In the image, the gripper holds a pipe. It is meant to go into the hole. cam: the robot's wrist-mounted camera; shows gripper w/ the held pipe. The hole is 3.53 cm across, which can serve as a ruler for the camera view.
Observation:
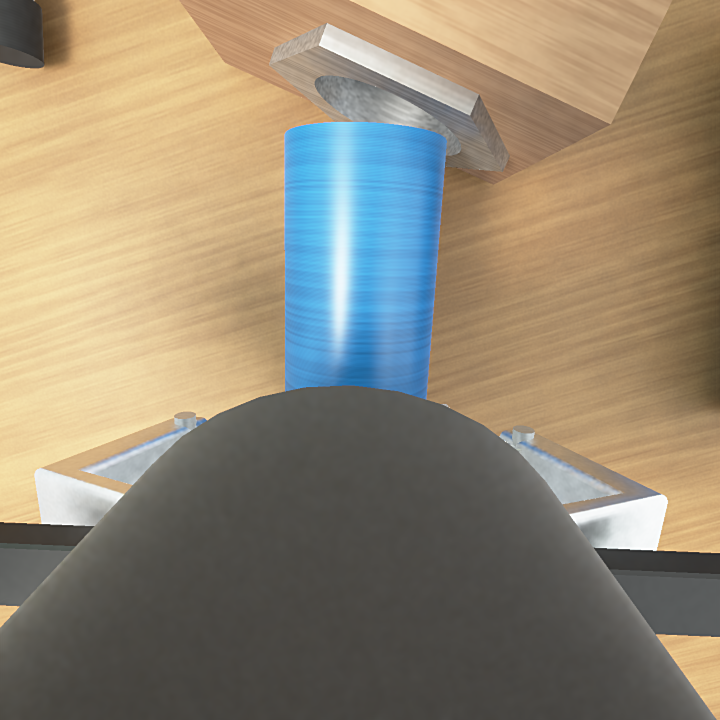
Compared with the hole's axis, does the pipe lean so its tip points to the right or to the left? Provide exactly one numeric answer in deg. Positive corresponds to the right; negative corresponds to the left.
-20.6
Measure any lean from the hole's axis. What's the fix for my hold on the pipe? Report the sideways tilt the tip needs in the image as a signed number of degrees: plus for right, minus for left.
20.6°
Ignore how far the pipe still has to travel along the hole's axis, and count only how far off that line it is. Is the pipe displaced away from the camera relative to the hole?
No
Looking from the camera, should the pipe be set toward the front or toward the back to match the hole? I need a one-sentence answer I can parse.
It should be set toward the back.
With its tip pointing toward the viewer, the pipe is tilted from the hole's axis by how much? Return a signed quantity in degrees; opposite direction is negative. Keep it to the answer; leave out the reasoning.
0.9
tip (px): [365, 140]
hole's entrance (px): [388, 119]
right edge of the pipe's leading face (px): [444, 144]
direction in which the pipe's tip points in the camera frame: [0.04, -0.97, -0.26]
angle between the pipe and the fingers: 90.0 deg
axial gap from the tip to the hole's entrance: 7 mm
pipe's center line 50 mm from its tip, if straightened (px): [282, 352]
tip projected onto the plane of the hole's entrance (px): [379, 106]
